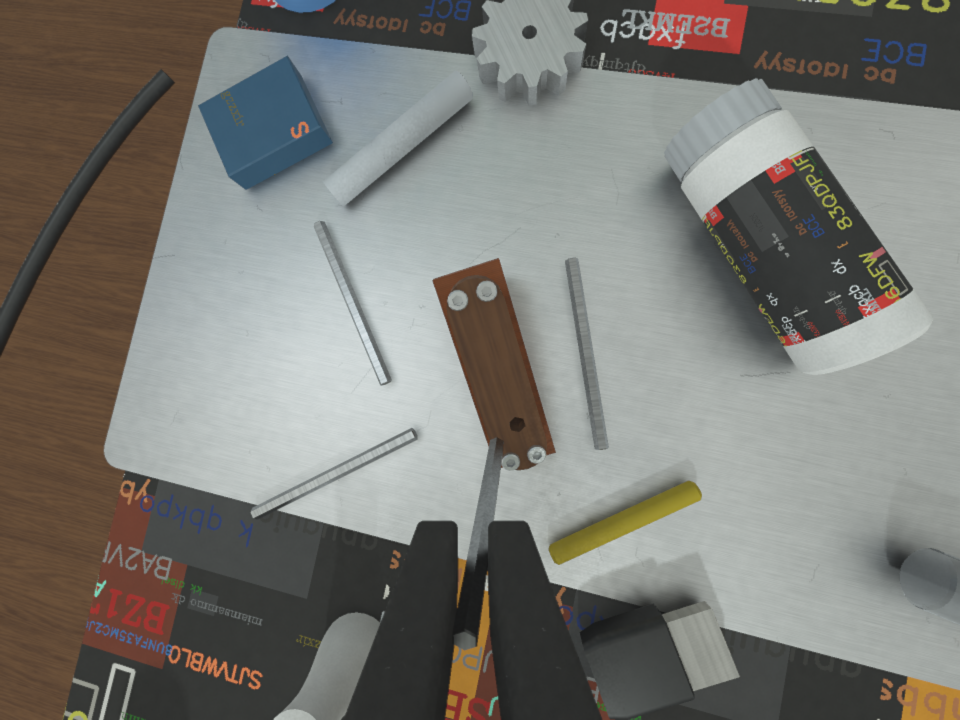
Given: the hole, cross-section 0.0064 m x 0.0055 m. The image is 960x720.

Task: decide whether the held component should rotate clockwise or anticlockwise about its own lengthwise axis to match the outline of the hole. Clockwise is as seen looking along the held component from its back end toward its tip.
Anticlockwise

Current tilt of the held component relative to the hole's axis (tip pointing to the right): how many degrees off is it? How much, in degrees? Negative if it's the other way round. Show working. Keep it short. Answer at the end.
Tip at [496, 443]
50 mm back along its center line: [480, 544]
If it were straight, that would be at [507, 539]
The difference has a component of 27.7 px to the left
At about 4.14 px/mm, that's 27.7 / 4.14 = 6.7 mm
Its back end leans asin(6.7 / 50) = 8° that way, so its tip points to the right
Answer: 8

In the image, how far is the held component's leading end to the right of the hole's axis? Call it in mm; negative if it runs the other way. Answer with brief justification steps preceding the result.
Tip at [496, 443], hole at [517, 424]
Gap along the axis ≈ 9.4 mm
Pushed straight in, it lands at [495, 431]
Its miss has a component of 22.5 px to the left
Scale that way ≈ 2.75 px/mm
Offset = 22.5 / 2.75 = 8.2 mm
Answer: -8.2

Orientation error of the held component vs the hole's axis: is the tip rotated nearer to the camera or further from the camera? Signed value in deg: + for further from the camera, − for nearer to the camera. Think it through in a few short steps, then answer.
Tip at [496, 443]
50 mm back along its center line: [480, 544]
If it were straight, that would be at [507, 539]
The difference has a component of 2.0 px further from the camera
At about 3.51 px/mm, that's 2.0 / 3.51 = 0.6 mm
Its back end leans asin(0.6 / 50) = 1° that way, so its tip points nearer to the camera
Answer: -1

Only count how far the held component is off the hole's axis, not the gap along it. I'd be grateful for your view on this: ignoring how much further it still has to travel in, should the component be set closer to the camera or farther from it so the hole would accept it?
closer

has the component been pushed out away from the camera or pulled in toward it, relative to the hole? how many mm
pushed out away from the camera, 1.5 mm
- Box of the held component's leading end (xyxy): [490, 437, 503, 450]
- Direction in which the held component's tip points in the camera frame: [0.13, -0.32, 0.94]
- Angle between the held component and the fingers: 8°
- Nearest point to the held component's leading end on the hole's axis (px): [519, 436]
